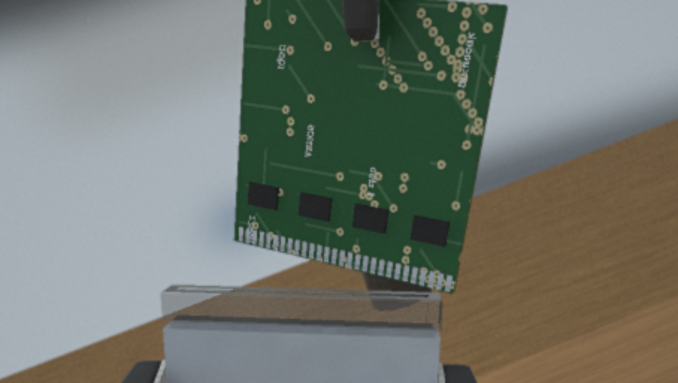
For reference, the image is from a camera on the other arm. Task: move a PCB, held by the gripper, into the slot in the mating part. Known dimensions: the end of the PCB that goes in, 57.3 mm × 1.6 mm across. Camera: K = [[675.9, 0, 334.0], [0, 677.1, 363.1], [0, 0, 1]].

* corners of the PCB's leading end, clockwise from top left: [236, 241], [240, 240], [450, 291], [448, 293]
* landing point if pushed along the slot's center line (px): [336, 287]
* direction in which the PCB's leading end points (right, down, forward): [-0.11, 0.91, 0.40]
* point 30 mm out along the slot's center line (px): [301, 155]
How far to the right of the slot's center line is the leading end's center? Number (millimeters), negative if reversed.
8.2
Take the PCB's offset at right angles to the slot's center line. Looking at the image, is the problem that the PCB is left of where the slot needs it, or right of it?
It's right of it.
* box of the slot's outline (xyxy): [179, 287, 425, 297]
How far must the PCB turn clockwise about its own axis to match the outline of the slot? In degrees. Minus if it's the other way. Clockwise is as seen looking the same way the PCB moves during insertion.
-22
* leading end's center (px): [337, 265]
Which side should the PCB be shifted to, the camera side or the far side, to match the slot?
The camera side, 5.4 mm.
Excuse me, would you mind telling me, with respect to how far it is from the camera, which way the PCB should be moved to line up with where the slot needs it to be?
Nearer the camera
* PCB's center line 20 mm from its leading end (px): [347, 178]
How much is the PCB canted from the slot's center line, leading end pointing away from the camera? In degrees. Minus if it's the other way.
5
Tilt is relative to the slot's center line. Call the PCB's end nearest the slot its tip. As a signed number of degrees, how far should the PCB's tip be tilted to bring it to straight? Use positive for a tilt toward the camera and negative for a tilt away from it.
+5°
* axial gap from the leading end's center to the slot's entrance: 5.2 mm
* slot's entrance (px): [301, 292]
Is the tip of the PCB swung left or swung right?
It's swung left.
